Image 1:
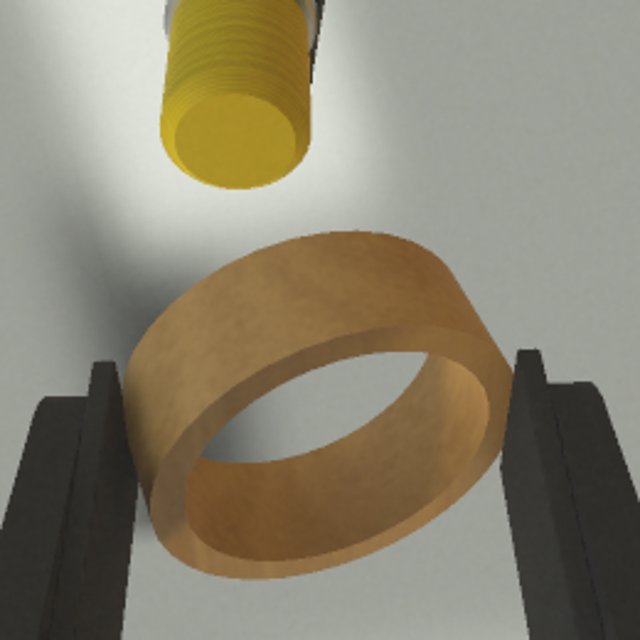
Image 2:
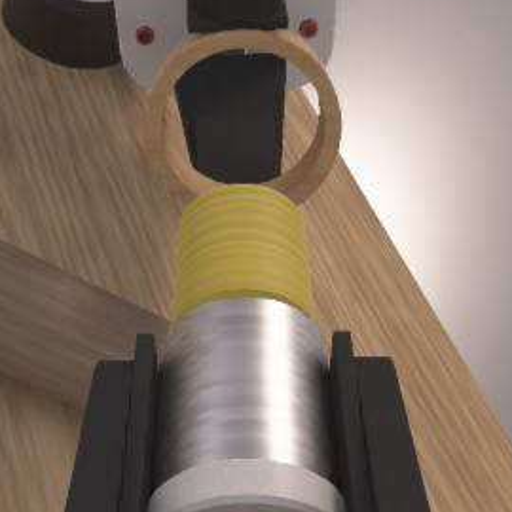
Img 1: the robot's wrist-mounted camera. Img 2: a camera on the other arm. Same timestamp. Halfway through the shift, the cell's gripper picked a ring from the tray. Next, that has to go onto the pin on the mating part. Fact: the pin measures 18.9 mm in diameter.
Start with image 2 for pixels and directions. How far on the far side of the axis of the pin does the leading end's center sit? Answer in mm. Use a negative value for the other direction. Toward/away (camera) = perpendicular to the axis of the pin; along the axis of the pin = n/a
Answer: 7.2
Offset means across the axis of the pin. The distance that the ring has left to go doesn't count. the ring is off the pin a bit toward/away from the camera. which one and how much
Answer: away, 7.2 mm
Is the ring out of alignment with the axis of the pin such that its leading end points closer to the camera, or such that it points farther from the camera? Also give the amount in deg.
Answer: closer, 18°
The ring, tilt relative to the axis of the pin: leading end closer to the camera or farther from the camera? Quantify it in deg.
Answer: closer, 18°
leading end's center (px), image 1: (297, 366)
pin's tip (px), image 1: (235, 142)
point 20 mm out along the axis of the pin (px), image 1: (230, 258)
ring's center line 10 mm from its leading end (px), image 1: (331, 443)
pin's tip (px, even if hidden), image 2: (241, 226)
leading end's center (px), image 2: (243, 131)
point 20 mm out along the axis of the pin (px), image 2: (240, 147)
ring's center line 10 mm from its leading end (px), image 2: (242, 116)
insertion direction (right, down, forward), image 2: [0.00, 0.68, -0.73]
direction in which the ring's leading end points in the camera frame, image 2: [-0.01, 0.42, -0.91]
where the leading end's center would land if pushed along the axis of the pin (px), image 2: (245, 261)
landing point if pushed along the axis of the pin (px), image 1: (294, 144)
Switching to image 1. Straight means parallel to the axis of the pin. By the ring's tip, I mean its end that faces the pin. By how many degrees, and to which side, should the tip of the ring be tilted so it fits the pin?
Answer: 18° to the right
